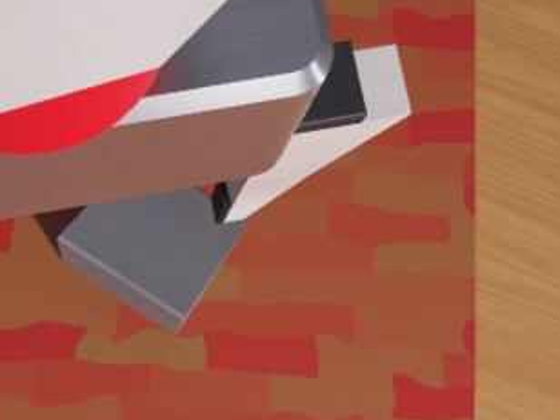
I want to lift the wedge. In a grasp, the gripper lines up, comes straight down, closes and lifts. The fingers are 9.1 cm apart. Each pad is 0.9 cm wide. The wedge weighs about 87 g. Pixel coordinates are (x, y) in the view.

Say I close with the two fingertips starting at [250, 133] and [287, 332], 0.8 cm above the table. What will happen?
The fingers miss it, and close on air.
